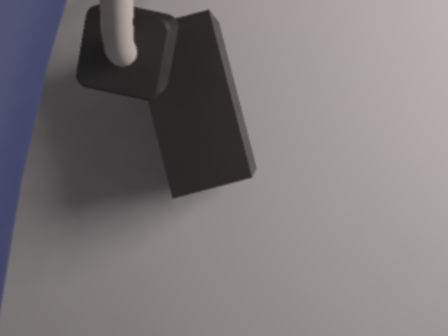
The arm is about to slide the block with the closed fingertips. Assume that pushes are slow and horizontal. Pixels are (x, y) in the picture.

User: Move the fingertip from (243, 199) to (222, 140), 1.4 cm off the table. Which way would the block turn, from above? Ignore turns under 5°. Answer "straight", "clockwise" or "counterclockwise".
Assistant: straight
